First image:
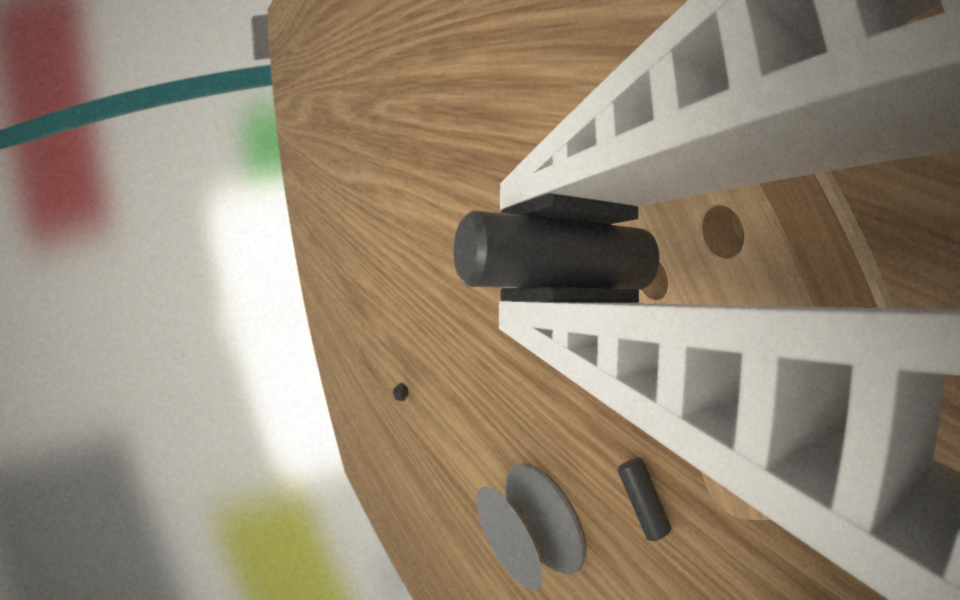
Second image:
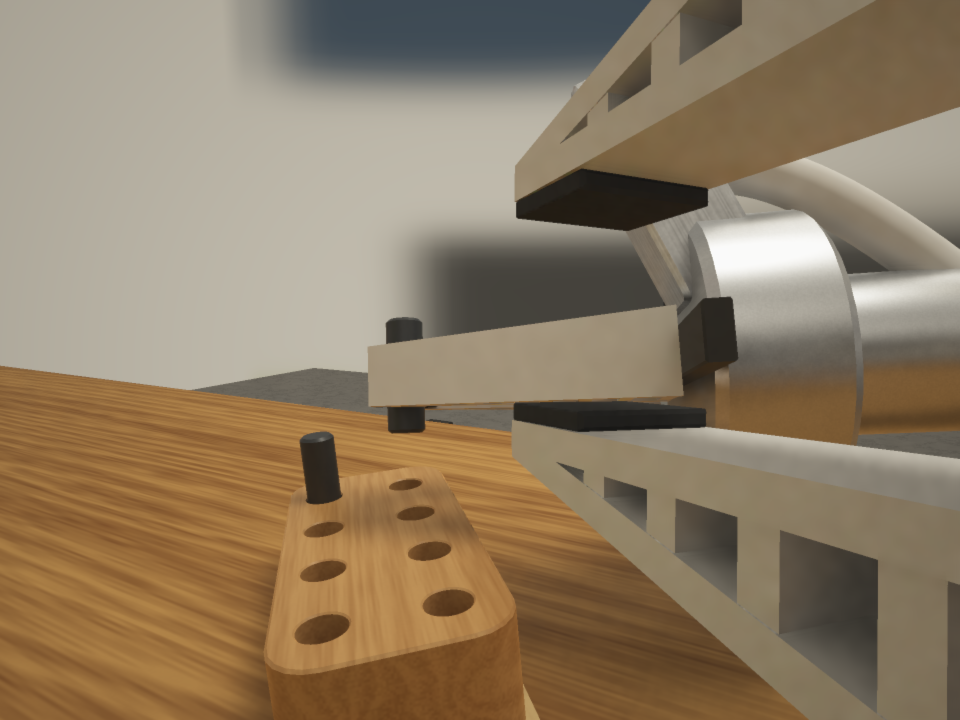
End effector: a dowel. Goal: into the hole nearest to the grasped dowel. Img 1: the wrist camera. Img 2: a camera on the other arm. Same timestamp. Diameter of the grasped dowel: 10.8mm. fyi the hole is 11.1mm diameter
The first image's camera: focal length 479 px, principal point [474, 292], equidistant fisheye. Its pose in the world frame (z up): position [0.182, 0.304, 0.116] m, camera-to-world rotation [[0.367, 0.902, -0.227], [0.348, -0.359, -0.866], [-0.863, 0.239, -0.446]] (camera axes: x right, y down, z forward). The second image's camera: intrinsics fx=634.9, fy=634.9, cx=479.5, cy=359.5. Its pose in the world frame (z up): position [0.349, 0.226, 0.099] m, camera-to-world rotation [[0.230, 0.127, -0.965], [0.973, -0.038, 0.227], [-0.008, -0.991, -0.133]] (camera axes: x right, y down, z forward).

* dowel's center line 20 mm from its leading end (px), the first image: [545, 252]
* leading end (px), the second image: [406, 433]
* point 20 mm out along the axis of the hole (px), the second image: [408, 447]
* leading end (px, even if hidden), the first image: [641, 259]
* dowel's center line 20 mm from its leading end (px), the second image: [405, 364]
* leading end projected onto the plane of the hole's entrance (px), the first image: [721, 232]
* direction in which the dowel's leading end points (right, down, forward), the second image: [0.04, 0.99, -0.13]
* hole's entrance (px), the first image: [721, 232]

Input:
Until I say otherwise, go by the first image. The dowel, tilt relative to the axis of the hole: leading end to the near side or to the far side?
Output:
far side

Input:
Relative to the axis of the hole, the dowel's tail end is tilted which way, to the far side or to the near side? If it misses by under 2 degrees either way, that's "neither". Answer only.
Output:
near side
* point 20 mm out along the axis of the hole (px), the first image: [658, 253]

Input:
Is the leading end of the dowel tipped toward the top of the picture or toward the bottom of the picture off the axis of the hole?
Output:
down

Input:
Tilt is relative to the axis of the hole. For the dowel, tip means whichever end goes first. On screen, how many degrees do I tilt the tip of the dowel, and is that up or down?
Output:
16°, up
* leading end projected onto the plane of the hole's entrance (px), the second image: [415, 512]
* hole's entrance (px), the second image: [415, 512]
